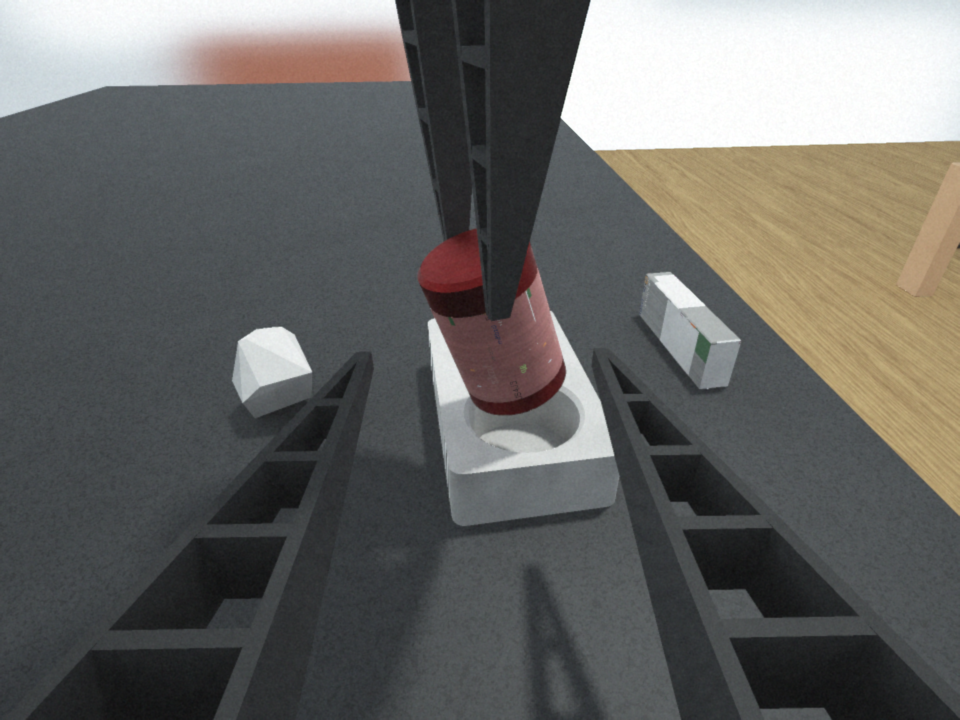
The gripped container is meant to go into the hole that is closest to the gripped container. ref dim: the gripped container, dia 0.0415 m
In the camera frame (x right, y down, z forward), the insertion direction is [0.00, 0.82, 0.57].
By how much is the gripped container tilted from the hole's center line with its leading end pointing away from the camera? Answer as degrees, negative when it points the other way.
6
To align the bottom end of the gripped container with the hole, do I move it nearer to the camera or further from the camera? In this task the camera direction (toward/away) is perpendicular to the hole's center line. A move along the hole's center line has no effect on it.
Further
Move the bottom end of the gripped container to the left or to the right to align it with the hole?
Right
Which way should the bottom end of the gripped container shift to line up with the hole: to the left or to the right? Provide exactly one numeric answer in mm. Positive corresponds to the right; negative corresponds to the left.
3
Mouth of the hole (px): [524, 410]
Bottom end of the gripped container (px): [518, 382]
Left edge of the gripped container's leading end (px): [475, 390]
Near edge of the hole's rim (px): [523, 449]
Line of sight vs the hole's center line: 51°
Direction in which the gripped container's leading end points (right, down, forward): [0.30, 0.74, 0.60]
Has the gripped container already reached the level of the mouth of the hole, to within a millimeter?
No
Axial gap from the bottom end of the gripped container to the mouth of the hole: 16 mm
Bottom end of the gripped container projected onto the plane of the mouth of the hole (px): [517, 412]
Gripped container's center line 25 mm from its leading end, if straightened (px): [519, 330]
